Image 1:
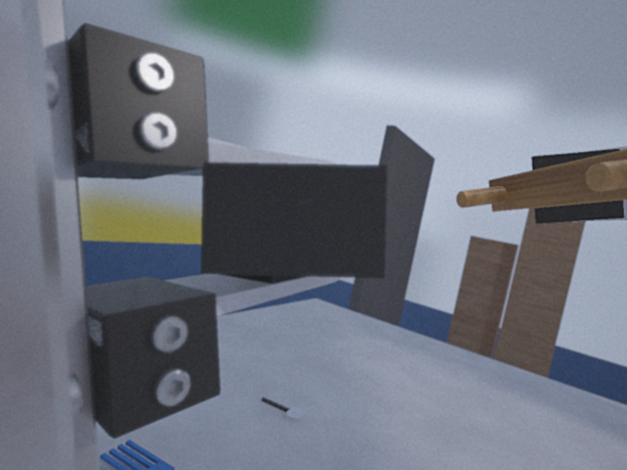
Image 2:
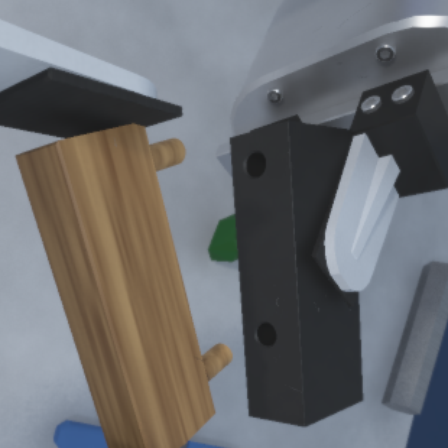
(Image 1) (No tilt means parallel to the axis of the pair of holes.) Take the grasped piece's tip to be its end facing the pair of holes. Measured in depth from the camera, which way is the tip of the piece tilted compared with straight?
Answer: Toward the camera
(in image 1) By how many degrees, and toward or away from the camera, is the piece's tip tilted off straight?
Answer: 15 degrees, toward the camera.
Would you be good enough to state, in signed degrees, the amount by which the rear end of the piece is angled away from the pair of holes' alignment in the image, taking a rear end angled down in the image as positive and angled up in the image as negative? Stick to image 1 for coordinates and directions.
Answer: -8°
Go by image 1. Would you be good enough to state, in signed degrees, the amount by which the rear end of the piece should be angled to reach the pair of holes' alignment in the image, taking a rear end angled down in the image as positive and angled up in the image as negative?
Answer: +8°
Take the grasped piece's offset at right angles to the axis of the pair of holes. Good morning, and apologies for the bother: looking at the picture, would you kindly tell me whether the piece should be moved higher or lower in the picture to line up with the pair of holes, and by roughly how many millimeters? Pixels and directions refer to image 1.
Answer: Lower, by 9.7 mm
